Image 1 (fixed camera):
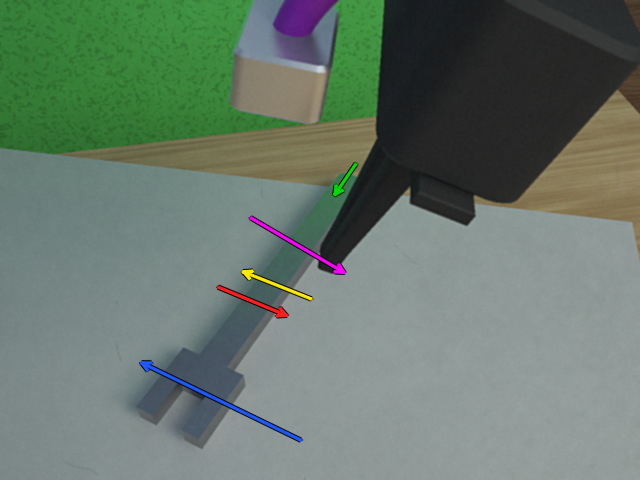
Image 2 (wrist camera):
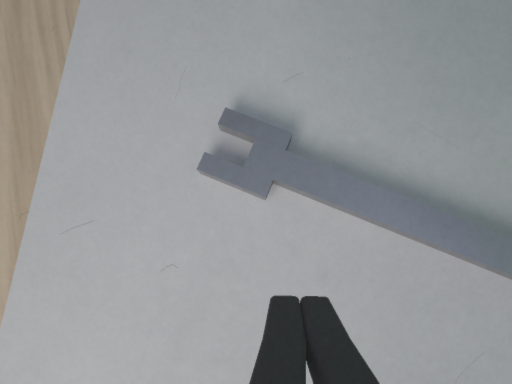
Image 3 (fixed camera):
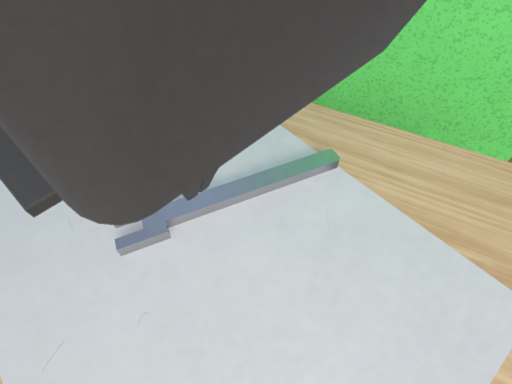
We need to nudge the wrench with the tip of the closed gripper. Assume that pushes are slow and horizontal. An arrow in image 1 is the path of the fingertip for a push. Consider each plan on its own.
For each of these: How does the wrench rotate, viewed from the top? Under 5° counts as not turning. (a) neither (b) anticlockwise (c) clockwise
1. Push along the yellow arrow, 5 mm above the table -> b
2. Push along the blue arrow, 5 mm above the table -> c
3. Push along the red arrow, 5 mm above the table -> b
